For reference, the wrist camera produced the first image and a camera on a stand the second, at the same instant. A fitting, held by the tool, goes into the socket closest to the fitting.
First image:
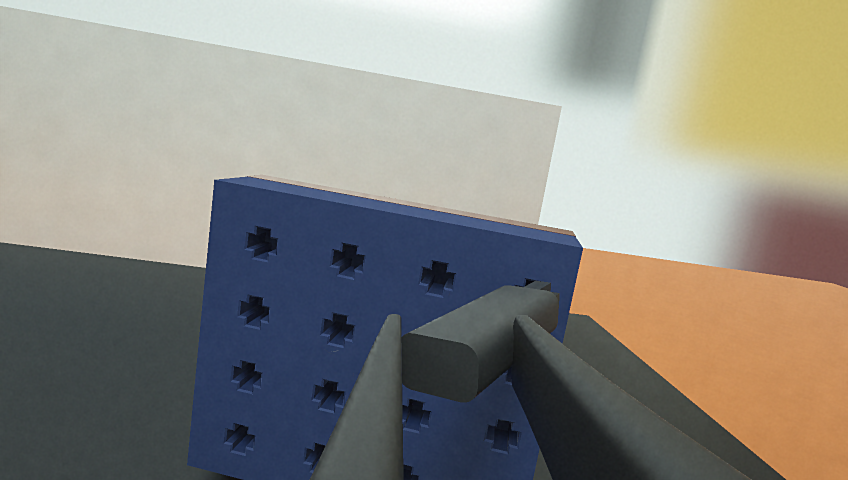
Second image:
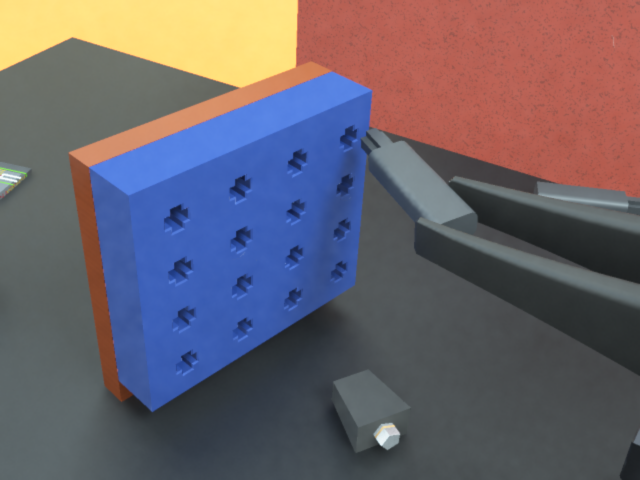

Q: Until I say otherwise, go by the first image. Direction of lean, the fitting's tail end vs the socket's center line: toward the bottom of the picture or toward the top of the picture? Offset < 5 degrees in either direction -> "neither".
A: neither

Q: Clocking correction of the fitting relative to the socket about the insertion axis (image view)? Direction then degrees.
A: CW 8 deg

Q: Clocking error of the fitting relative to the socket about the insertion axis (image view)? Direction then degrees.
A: CCW 8 deg

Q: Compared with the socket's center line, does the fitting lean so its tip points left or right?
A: right

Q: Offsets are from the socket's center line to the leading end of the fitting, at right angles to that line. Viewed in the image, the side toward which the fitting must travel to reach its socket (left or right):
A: Left

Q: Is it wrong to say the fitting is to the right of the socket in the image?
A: No

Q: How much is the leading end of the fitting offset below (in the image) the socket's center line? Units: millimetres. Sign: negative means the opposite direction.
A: -2.2

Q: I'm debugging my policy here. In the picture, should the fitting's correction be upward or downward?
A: Downward

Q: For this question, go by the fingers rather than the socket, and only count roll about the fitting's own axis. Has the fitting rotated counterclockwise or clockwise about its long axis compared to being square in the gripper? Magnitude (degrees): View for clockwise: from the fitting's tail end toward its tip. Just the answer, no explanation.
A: 0 degrees
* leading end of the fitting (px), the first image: (542, 298)
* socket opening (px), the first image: (530, 297)
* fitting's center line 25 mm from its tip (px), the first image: (508, 320)
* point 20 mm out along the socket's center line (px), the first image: (532, 318)
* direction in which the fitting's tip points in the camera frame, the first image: [0.49, -0.11, 0.86]
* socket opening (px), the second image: (349, 138)
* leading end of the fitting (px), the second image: (371, 138)
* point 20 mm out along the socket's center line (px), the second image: (388, 159)
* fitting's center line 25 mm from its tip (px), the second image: (403, 173)
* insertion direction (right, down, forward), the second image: [-0.71, -0.45, 0.54]
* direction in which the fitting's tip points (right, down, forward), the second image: [-0.42, -0.58, 0.69]
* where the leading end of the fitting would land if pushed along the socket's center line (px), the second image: (354, 130)
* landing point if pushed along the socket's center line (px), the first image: (541, 290)
